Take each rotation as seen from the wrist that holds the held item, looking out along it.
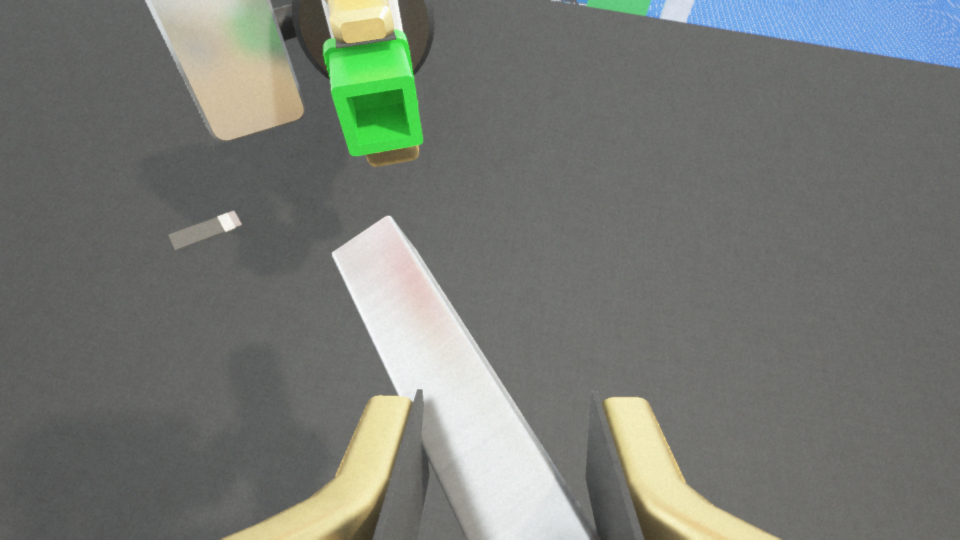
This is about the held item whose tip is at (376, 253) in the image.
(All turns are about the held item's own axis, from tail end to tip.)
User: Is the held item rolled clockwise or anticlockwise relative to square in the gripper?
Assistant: anticlockwise
